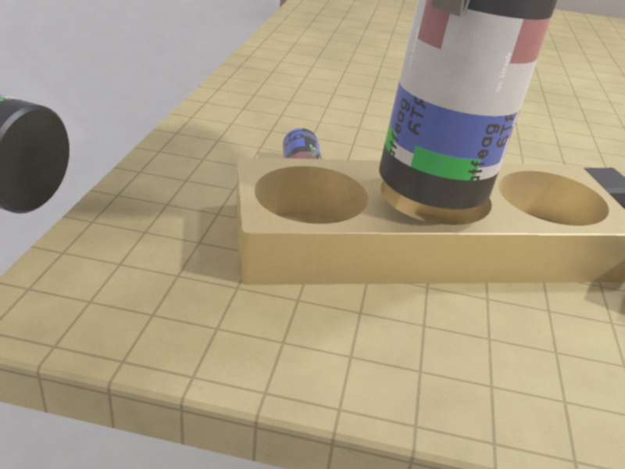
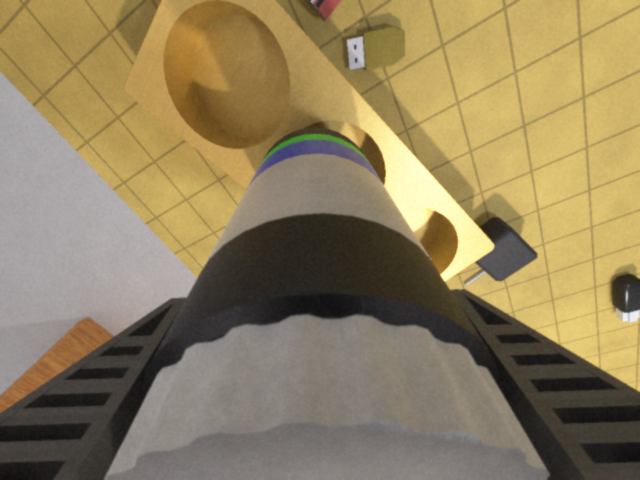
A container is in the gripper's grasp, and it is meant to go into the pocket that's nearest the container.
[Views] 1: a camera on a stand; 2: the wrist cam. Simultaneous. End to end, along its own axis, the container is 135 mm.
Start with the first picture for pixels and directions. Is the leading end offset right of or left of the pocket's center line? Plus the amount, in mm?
2.8 mm left
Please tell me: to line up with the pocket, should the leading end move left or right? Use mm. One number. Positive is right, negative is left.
+2.8
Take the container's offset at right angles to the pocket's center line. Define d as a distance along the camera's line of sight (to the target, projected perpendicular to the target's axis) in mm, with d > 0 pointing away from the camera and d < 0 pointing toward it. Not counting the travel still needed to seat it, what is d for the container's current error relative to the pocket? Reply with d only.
-8.4
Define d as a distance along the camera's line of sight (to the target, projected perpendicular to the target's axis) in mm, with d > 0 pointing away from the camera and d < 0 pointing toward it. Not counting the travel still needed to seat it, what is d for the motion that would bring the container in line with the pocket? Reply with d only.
8.4
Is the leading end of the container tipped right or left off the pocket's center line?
Left
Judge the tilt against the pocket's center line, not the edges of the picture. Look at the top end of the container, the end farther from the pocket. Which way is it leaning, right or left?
Right
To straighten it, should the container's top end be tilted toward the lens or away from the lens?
Toward the lens, 3 degrees.
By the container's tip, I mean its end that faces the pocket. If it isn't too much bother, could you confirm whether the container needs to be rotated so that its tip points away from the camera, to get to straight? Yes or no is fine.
Yes
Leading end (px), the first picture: (433, 182)
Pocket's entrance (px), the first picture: (435, 194)
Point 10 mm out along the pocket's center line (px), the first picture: (439, 179)
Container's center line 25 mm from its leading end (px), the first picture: (445, 141)
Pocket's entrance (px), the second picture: (331, 179)
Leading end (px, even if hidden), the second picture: (315, 187)
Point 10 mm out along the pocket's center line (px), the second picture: (331, 184)
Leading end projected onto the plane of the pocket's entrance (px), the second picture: (316, 180)
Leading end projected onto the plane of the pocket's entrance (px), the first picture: (429, 200)
